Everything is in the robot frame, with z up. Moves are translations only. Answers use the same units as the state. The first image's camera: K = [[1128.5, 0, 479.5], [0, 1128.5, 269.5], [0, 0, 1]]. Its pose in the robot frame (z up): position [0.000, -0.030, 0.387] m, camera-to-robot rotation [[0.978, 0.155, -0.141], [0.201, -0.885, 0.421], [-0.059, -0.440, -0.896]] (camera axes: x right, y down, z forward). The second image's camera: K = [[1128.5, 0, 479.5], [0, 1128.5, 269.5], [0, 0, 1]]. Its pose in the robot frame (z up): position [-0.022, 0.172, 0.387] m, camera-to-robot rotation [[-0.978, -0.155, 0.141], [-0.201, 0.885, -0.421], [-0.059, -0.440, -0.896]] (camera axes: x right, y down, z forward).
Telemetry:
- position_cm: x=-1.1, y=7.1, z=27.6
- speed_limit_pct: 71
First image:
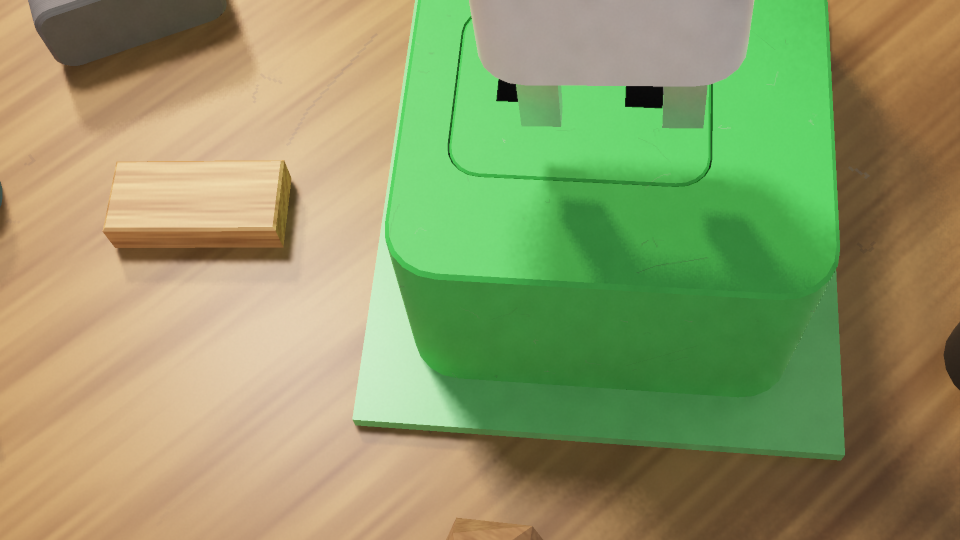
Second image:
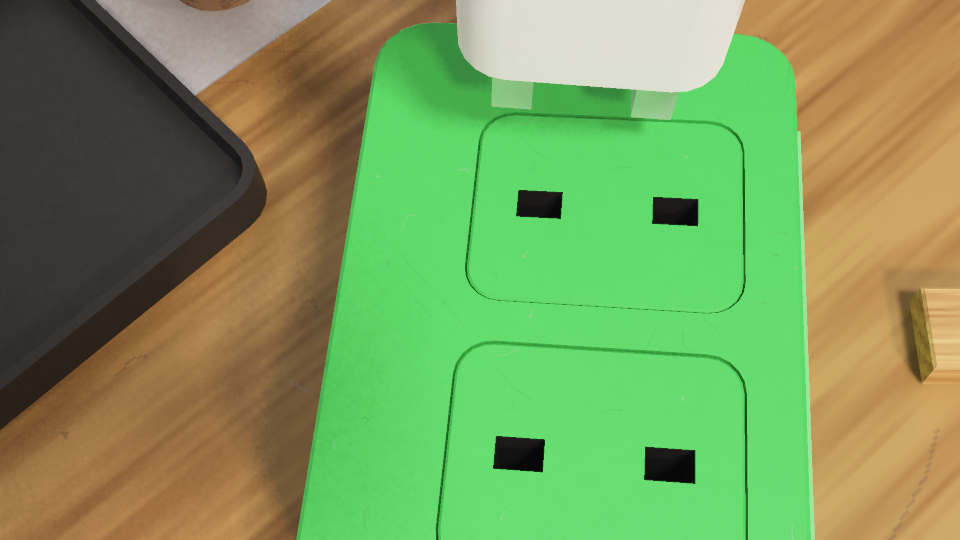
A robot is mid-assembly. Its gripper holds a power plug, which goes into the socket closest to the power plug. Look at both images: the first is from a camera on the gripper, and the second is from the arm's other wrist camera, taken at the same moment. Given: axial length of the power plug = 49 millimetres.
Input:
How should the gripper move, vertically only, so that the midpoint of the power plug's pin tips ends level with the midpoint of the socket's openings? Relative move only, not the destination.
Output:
x=0.0, y=0.0, z=-1.1
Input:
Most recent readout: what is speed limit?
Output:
71%
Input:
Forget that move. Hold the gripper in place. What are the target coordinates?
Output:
x=-1.1, y=7.1, z=27.6
